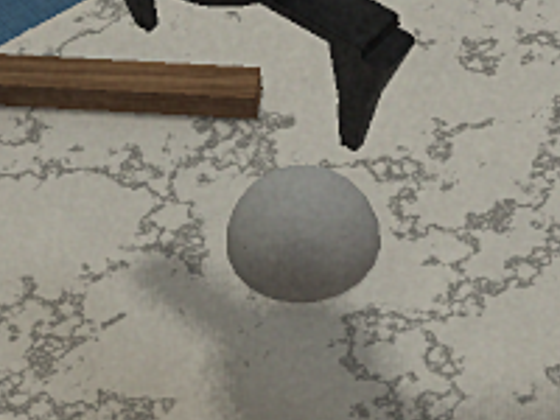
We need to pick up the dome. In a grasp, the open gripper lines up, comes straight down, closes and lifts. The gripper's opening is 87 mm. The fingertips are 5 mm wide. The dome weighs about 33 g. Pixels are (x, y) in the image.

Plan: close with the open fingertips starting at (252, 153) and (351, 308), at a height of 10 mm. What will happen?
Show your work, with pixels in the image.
Way in: clear.
The fingers overlap it by 20 mm from their tips.
Width at the pads: 55 mm
Once gripped, the pads press on it about 20° from head-on.
Weight: about 33 g
Center of mass: (301, 223), 2 mm horizontally from the middle of where it's gripped
The pads can hold that.
Answer: It's held firmly, and lifts cleanly.
